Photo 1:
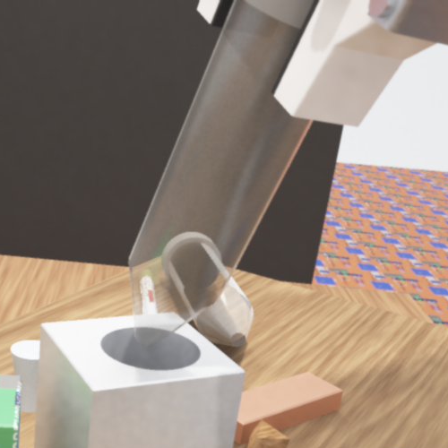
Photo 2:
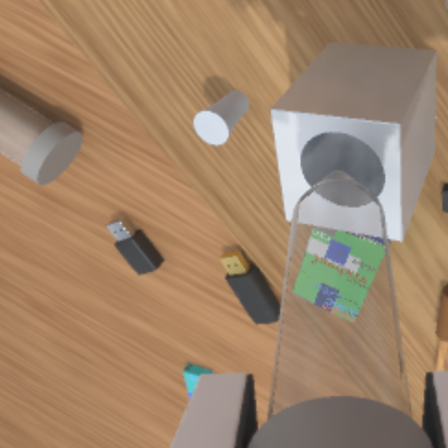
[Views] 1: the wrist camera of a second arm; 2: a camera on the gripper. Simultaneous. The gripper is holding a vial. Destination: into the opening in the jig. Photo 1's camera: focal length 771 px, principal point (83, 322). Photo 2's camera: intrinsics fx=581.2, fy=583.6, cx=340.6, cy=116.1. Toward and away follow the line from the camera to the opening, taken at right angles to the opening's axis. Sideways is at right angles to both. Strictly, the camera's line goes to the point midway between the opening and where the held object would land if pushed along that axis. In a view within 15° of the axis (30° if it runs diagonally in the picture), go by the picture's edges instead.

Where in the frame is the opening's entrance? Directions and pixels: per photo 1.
(150, 347)
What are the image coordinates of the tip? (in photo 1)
(145, 338)
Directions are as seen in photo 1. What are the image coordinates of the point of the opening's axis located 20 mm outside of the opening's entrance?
(157, 283)
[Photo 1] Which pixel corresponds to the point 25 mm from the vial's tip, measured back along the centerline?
(176, 272)
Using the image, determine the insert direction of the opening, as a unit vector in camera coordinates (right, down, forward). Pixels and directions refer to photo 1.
[-0.07, 0.92, 0.40]
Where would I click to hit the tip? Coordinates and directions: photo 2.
(338, 179)
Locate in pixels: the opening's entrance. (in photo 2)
(341, 170)
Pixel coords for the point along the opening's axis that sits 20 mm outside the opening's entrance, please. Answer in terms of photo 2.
(320, 208)
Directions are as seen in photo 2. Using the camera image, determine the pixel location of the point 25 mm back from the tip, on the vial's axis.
(338, 222)
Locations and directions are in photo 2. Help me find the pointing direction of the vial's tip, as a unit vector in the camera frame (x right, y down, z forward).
[-0.01, -0.40, 0.92]
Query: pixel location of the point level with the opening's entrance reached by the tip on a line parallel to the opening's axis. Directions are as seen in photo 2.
(341, 174)
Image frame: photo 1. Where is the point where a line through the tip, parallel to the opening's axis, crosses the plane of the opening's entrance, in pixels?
(145, 347)
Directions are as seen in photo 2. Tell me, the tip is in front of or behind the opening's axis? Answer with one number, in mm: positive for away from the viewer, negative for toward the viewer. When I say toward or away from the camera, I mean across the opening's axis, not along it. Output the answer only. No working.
1.6
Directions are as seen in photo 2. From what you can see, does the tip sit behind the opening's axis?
yes
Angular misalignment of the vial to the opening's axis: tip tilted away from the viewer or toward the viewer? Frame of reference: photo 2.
away
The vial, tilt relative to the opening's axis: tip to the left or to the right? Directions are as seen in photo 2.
left
